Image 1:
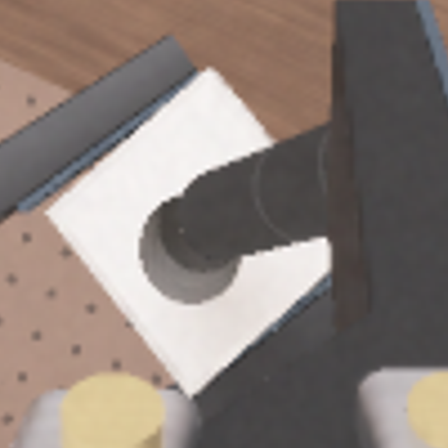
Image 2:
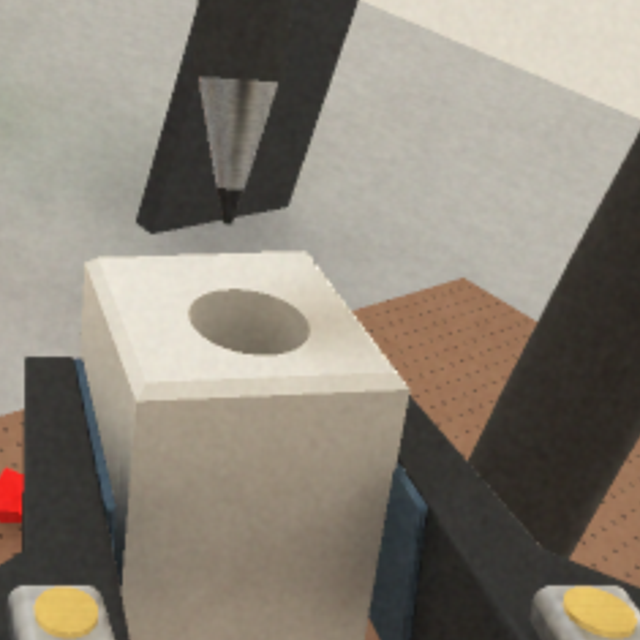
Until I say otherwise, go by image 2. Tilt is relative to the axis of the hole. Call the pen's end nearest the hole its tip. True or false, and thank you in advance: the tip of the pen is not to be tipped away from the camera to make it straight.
False

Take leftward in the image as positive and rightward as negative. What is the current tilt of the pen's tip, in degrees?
-2.1°

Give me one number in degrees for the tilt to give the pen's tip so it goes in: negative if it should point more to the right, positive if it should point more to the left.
+2.1°

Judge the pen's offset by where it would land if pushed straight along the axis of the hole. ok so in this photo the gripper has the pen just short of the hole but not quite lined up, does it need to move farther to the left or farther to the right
farther to the right

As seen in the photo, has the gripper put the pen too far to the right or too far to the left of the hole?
It has put it too far to the left.

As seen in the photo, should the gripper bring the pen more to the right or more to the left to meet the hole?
It should bring it more to the right.
